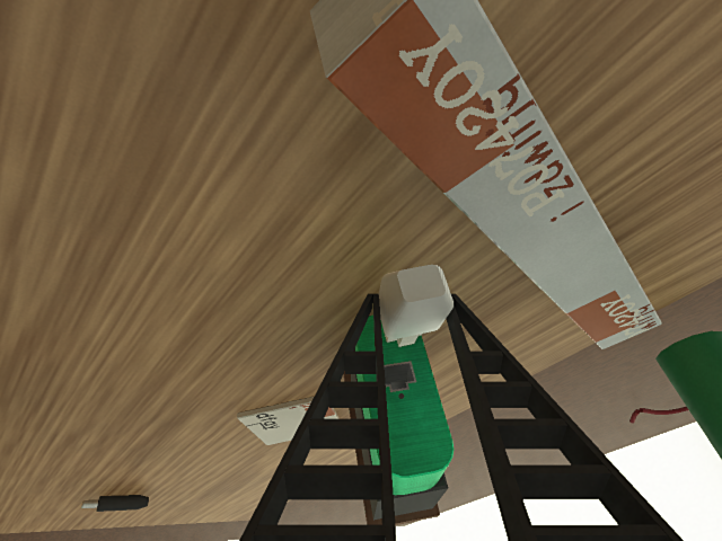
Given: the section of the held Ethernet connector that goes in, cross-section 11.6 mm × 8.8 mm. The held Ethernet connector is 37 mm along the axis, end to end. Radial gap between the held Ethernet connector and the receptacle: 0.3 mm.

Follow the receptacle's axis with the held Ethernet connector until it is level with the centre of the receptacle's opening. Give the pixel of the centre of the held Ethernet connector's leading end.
(395, 367)
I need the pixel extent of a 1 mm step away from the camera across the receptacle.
2.5
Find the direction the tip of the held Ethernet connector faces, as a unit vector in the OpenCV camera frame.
[-0.04, 0.43, 0.90]
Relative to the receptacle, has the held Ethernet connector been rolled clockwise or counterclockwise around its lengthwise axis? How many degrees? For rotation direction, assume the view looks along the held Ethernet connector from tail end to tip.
4 deg counterclockwise
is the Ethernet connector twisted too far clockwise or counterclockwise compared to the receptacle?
counterclockwise
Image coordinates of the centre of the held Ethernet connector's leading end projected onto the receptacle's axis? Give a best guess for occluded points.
(402, 336)
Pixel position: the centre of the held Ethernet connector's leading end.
(401, 329)
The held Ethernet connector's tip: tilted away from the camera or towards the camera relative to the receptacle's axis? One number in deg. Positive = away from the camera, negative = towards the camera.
12
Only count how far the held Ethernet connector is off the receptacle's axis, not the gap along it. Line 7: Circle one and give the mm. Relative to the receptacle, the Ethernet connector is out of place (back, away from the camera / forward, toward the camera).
Back, away from the camera, 2.6 mm
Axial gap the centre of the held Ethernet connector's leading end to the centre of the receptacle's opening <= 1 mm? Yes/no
no
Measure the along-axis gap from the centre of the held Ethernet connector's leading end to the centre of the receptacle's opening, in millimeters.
27.7
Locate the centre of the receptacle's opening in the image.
(396, 374)
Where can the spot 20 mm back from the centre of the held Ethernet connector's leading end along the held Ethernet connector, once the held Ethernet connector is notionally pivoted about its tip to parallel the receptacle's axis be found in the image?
(407, 293)
